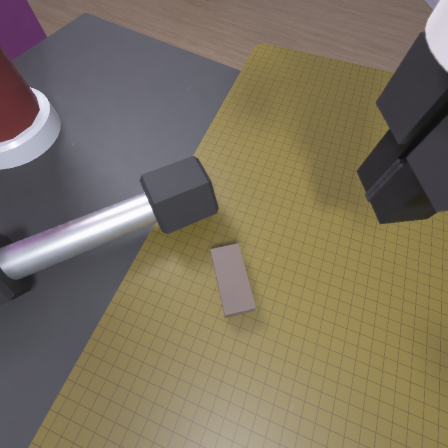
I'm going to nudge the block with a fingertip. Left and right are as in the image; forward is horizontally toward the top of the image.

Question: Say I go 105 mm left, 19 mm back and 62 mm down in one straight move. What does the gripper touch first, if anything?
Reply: Nothing
